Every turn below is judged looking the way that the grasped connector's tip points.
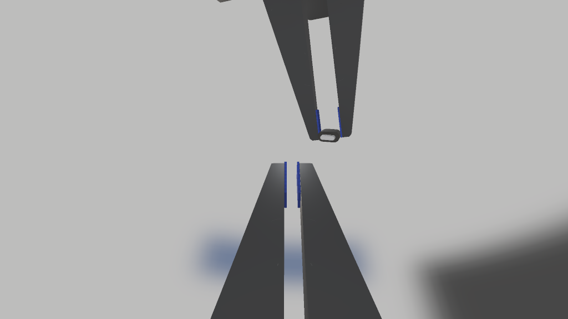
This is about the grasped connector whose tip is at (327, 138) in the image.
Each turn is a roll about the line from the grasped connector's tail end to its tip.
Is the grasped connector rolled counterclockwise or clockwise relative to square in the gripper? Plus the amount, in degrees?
Counterclockwise, 10°
